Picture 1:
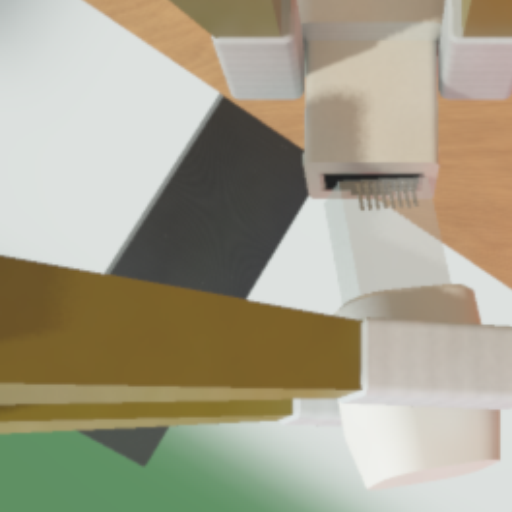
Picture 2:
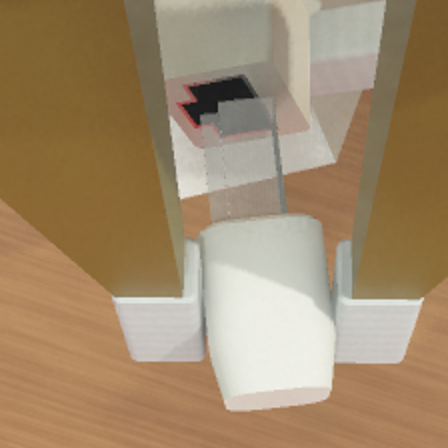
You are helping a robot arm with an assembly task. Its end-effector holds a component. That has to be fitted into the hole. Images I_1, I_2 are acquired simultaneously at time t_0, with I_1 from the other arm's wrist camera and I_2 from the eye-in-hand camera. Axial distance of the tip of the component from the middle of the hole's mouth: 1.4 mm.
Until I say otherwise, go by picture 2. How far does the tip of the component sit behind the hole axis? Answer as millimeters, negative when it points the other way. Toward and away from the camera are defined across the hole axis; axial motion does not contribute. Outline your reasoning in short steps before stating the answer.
Picture 2: tip at x=245, y=117, hole at x=231, y=107
Picture 1: tip at x=375, y=188, hole at x=371, y=181
Let g be the gap along the axis, d the offset away from picture 2's camera, and s the offset to the right in picture 2
s ≈ 1.7 mm
In picture 2 it looks 1.1 mm out along the axis: 0.85 g + 0.52 d = 1.1
In picture 1 it looks 0.5 mm across the axis (right is positive): 0.94 d + 0.35 s = 0.5
Solving: g = 1.4 mm, d = -0.1 mm
So: -0.1
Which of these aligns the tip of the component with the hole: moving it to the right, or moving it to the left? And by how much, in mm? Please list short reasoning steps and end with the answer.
Tip at x=245, y=117, hole at x=231, y=107
Gap along the axis ≈ 1.4 mm
Pushed straight in, it lands at x=245, y=107
Its miss has a component of 14.0 px to the right
Scale that way ≈ 8.17 px/mm
Offset = 14.0 / 8.17 = 1.7 mm
So: 1.7 mm left
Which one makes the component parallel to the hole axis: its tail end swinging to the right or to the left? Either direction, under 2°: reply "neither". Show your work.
Tip at x=245, y=117
30 mm back along its center line: x=273, y=358
If it were straight, that would be at x=242, y=349
The difference has a component of 31.8 px to the right
At about 8.59 px/mm, that's 31.8 / 8.59 = 3.7 mm
Its tail end leans asin(3.7 / 30) = 7° that way, so its tip points to the left
So: Left
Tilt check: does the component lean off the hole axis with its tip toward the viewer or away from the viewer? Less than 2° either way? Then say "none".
Toward
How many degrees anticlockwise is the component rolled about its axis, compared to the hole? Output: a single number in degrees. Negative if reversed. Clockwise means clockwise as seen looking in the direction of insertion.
-19
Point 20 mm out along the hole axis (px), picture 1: x=371, y=341
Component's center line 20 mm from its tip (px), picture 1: x=406, y=345
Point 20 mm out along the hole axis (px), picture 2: x=229, y=258
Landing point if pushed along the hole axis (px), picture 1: x=375, y=178
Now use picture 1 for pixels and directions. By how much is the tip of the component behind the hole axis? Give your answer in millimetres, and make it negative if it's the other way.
-1.7
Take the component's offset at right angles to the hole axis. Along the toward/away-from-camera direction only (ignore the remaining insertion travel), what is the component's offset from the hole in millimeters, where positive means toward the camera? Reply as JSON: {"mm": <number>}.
{"mm": 1.7}
